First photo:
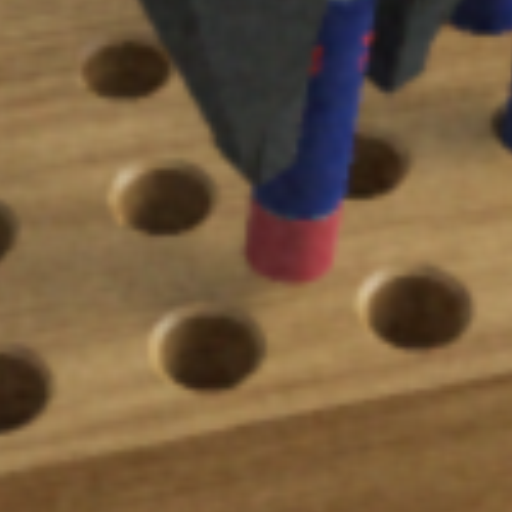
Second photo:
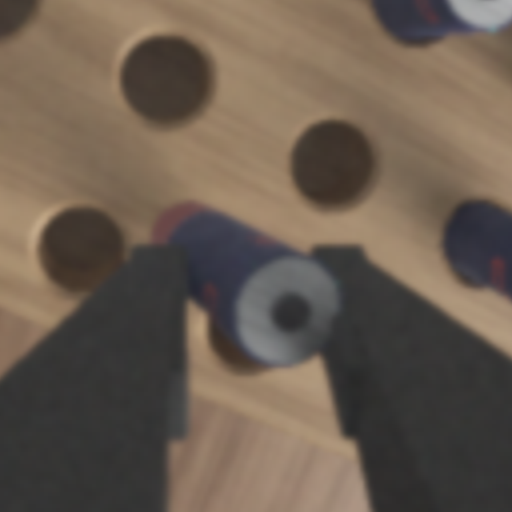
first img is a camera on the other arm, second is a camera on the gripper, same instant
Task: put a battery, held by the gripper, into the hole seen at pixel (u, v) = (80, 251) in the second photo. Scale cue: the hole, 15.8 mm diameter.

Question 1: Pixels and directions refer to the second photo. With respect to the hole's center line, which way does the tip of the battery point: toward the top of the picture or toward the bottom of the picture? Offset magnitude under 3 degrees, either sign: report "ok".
ok
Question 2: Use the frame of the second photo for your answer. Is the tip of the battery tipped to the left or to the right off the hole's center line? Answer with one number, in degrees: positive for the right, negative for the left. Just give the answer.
-8
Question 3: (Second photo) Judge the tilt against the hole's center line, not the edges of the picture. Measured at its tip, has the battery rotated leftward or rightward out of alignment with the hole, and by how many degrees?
Leftward, 8°
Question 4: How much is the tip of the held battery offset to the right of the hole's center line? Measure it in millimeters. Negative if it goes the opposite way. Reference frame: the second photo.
19
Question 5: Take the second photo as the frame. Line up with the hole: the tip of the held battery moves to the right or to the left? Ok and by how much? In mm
left, 19 mm
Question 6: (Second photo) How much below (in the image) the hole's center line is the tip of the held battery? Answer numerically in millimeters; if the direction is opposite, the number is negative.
-2
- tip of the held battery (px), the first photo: [288, 255]
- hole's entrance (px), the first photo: [207, 347]
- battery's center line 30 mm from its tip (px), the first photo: [310, 95]
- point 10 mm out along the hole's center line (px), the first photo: [205, 304]
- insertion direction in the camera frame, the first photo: [0.02, 0.55, 0.83]
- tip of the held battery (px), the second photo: [189, 241]
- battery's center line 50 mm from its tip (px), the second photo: [288, 311]
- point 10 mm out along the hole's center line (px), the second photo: [79, 263]
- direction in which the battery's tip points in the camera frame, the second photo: [-0.22, -0.15, 0.96]
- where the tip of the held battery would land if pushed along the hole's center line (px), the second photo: [186, 235]
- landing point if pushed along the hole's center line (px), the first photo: [288, 279]
